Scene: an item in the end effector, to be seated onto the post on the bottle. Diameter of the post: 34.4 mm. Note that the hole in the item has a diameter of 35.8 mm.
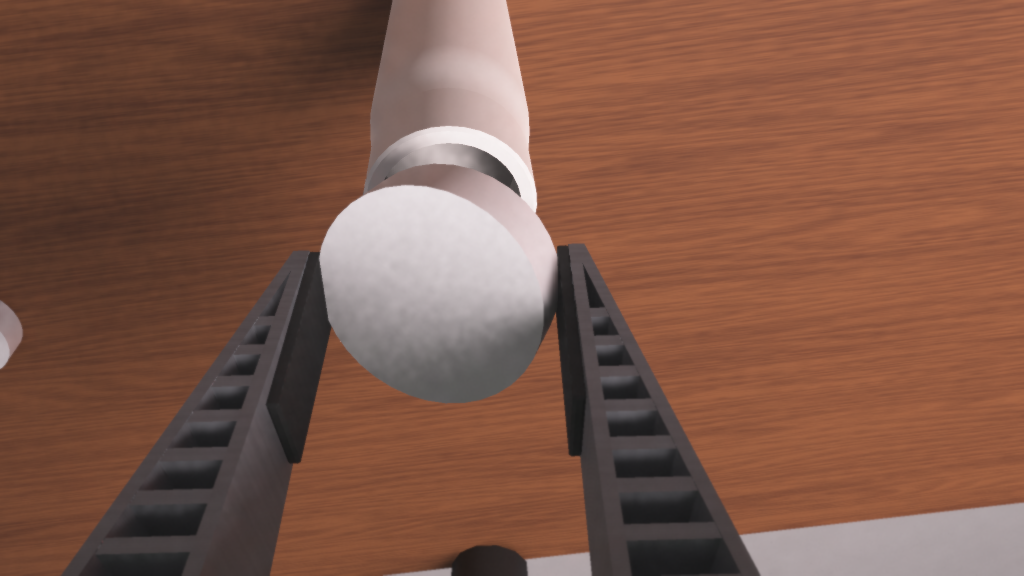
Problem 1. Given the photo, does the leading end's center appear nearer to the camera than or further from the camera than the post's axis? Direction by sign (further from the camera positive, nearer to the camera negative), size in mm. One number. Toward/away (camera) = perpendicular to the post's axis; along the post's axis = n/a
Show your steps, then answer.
Leading end at (452, 271), post at (450, 207)
Gap along the axis ≈ 17.9 mm
Pushed straight on, it lands at (452, 218)
Its miss has a component of 10.4 px further from the camera
Scale that way ≈ 4.27 px/mm
Offset = 10.4 / 4.27 = 2.4 mm
=> 2.4
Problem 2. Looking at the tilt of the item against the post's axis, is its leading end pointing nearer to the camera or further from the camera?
further
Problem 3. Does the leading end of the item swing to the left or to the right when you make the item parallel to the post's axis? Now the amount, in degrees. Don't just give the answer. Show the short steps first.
Leading end at (452, 271)
10 mm back along its center line: (431, 295)
If it were straight, that would be at (452, 306)
The difference has a component of 21.0 px to the left
At about 5.92 px/mm, that's 21.0 / 5.92 = 3.5 mm
Its rear end leans asin(3.5 / 10) = 20° that way, so its leading end points to the right
=> left, 20°
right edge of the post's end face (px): (533, 208)
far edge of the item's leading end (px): (446, 363)
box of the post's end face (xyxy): [366, 131, 533, 274]
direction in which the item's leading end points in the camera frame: [0.28, -0.43, 0.86]
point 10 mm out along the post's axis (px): (450, 236)
